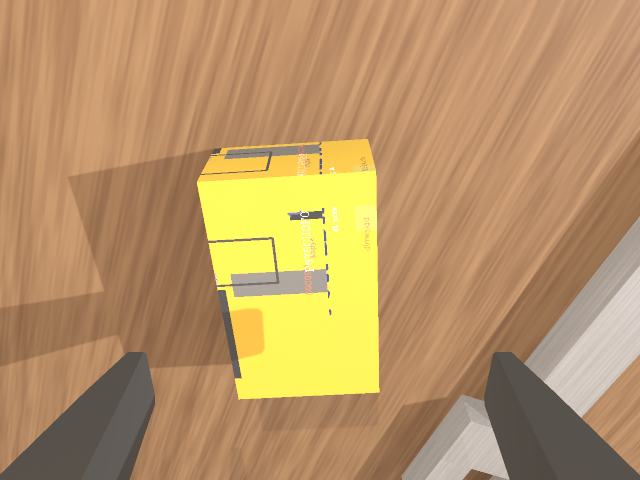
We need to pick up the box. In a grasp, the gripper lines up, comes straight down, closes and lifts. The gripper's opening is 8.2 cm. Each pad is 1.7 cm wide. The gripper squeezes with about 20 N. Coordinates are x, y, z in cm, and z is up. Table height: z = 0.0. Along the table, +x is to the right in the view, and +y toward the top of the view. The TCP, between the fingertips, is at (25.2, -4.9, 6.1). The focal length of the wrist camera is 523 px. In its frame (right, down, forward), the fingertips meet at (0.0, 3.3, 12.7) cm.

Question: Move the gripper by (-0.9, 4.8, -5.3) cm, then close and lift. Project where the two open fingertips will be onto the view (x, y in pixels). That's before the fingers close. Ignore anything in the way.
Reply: (146, 120) and (431, 120)

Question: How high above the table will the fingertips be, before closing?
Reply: 0.8 cm

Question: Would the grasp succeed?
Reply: No.

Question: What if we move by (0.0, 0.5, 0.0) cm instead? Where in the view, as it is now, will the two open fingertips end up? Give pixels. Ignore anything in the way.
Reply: (147, 359) and (491, 359)

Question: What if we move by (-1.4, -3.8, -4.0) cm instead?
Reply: (160, 376) and (398, 376)

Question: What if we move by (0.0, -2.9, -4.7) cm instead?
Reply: (202, 341) and (437, 341)

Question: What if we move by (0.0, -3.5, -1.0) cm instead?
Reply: (179, 441) and (459, 441)

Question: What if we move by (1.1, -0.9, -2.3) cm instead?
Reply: (214, 340) and (497, 340)
